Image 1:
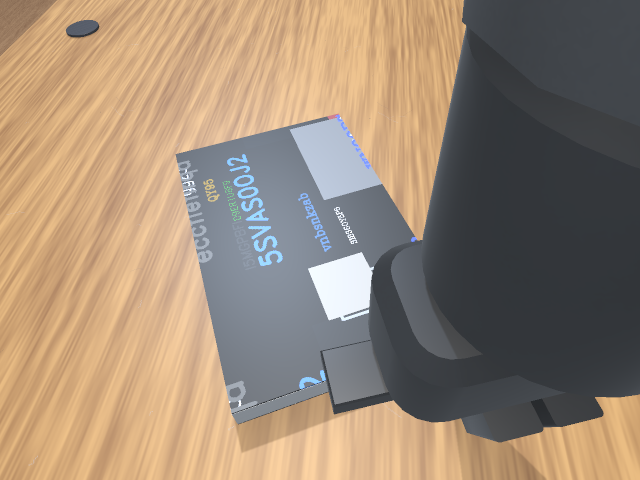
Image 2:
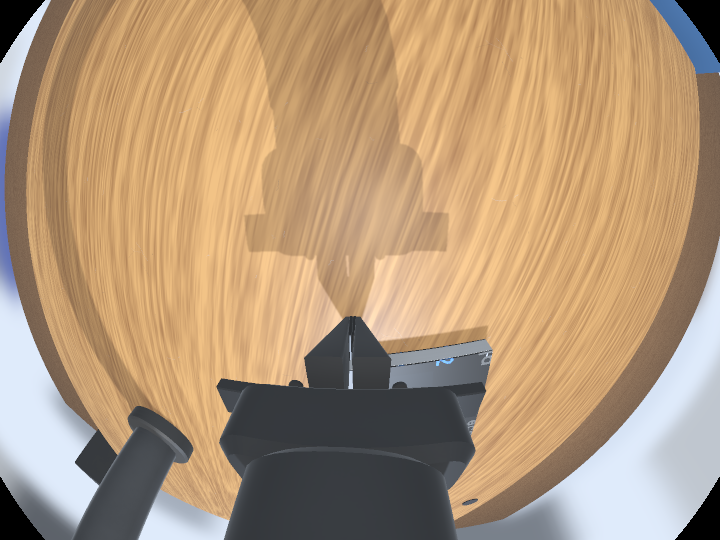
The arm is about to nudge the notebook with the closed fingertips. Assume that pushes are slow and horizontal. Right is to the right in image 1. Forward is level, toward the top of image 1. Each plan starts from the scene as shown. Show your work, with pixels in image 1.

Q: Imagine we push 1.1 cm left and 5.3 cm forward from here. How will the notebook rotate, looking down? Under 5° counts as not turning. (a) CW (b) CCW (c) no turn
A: Center of mass: (299, 234)
Path: (467, 409) to (416, 285)
Looking along the push, its line passes 4.4 cm right of the center of mass.
Pushing on the right turns it counterclockwise.
Answer: b

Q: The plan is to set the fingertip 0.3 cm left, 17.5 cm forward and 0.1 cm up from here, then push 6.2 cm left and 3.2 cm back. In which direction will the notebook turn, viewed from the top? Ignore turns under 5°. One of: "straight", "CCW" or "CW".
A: Center of mass: (299, 234)
Path: (403, 111) to (297, 150)
Looking along the push, its line passes 5.5 cm right of the center of mass.
Pushing on the right turns it counterclockwise.
Answer: CCW
